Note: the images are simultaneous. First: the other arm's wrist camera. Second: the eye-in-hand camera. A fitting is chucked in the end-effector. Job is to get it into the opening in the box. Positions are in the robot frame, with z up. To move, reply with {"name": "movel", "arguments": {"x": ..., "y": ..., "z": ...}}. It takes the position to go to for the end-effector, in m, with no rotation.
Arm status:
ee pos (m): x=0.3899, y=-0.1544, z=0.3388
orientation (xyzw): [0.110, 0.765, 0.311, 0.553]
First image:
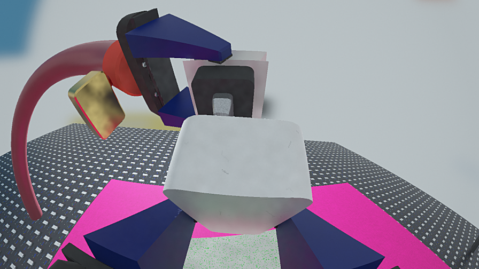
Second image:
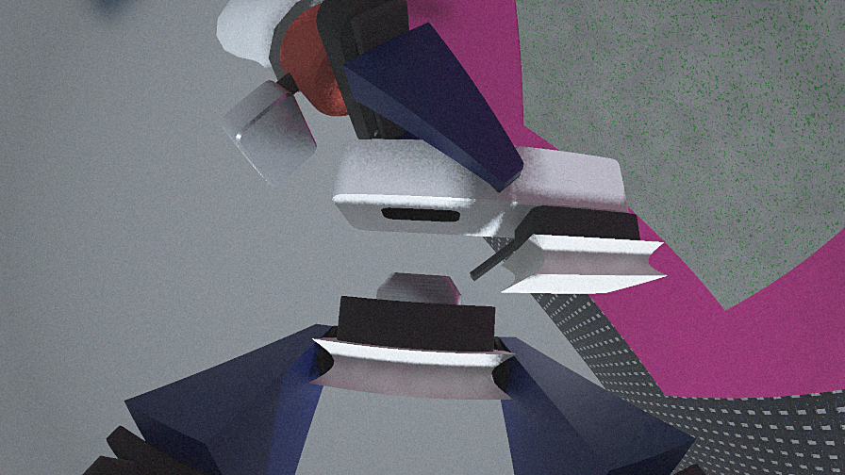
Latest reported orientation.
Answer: [0.110, 0.765, 0.311, 0.553]
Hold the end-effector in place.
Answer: {"name": "movel", "arguments": {"x": 0.3899, "y": -0.1544, "z": 0.3388}}
